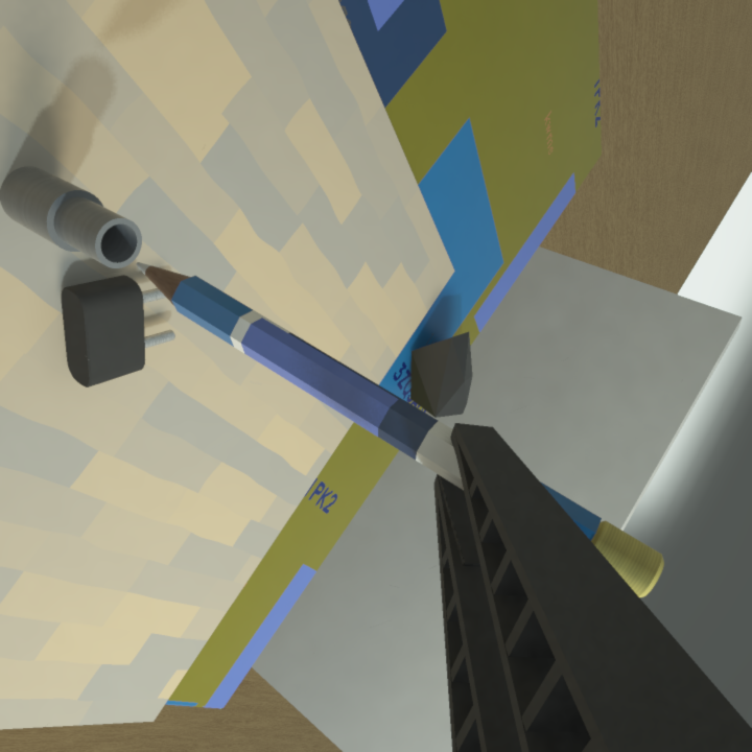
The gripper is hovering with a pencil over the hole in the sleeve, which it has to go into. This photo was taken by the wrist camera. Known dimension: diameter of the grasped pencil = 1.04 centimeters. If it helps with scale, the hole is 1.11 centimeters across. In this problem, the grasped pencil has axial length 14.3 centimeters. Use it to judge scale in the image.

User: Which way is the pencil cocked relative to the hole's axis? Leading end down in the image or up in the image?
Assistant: up
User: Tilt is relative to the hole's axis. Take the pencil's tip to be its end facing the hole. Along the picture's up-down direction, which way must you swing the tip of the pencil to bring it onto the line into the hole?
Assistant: Downward
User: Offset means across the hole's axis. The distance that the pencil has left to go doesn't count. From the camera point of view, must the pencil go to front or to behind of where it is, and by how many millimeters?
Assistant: To behind, 3.6 mm
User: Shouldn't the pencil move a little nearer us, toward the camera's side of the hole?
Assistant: No
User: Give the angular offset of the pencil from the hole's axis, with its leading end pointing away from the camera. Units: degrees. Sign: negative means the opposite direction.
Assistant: -14
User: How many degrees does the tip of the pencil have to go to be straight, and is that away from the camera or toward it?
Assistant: 14°, away from the camera
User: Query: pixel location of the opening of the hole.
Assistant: (119, 243)
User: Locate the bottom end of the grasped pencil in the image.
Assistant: (137, 263)
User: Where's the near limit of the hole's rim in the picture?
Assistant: (103, 234)
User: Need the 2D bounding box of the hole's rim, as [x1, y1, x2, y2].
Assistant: [100, 223, 137, 262]
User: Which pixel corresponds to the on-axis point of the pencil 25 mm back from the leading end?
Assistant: (211, 308)
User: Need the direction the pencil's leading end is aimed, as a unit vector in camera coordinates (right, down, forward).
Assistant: [-0.83, -0.49, 0.26]
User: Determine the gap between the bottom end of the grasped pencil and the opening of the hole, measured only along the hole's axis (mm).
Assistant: 15.2
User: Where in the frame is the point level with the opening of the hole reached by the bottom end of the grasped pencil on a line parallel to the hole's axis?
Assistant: (104, 245)
